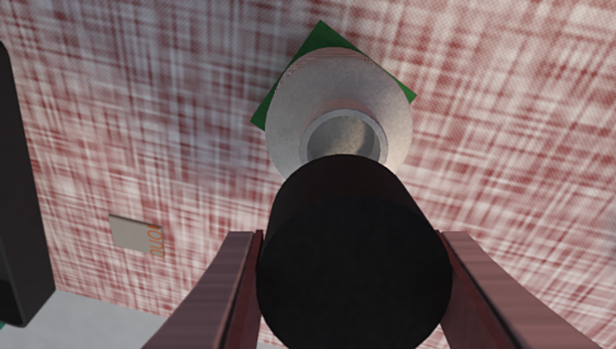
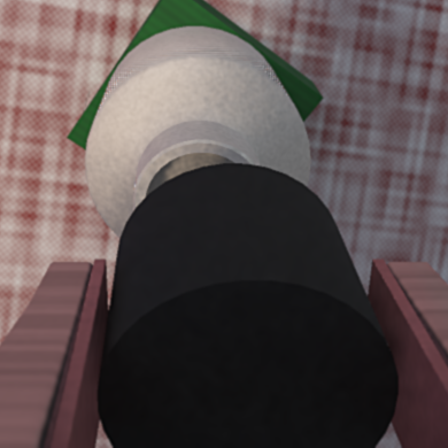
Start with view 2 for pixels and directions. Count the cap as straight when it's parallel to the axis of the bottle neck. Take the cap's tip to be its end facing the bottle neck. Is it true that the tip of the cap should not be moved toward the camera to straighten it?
Yes

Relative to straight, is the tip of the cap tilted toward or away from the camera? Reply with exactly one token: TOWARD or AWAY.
TOWARD

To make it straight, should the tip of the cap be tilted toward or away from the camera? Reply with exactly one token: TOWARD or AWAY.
AWAY

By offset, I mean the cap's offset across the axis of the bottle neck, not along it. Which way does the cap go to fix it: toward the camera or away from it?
Away from the camera, 4.2 mm.

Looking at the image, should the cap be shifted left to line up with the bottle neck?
Yes

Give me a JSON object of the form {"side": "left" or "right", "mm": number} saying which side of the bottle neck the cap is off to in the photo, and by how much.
{"side": "right", "mm": 2.8}

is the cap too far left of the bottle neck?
no
